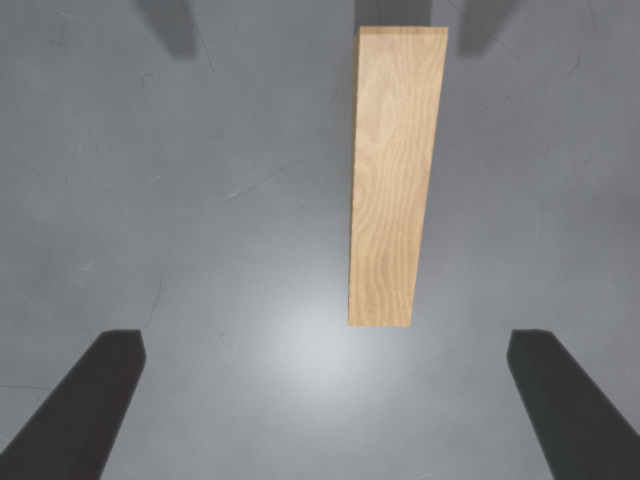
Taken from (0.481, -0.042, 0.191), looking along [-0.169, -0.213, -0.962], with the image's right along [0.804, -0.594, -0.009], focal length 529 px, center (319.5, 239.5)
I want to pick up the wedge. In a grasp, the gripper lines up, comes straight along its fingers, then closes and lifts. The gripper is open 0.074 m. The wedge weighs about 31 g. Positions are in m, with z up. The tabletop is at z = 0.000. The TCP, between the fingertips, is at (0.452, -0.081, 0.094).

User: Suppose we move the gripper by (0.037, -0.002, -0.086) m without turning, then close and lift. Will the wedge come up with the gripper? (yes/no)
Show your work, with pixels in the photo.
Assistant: Open fingertips: (307, 176) and (520, 175)
Their height above the table: 0.008 m
Way in: clear.
The fingers overlap it by 0.014 m from their tips.
Width at the pads: 0.024 m
Once gripped, the pads press on it about 5° from head-on.
Weight: about 31 g
Center of mass: (388, 154)
The pads can hold that.
Answer: yes
